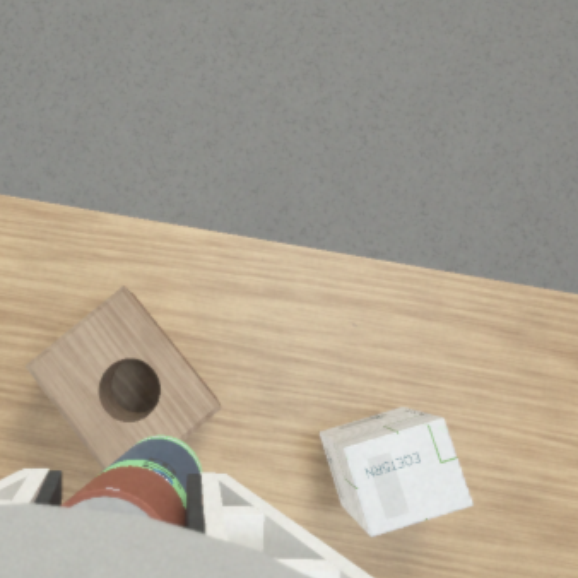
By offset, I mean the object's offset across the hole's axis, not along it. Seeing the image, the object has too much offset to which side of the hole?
The right

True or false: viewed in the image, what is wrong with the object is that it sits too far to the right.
True

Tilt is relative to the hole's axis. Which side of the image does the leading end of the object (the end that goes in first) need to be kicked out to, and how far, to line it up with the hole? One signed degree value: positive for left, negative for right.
4°

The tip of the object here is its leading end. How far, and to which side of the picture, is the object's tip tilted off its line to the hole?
4° to the right

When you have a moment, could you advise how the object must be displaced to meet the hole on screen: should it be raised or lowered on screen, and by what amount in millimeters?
Raised, 14.0 mm

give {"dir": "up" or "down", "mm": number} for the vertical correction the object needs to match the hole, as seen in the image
{"dir": "up", "mm": 14.0}
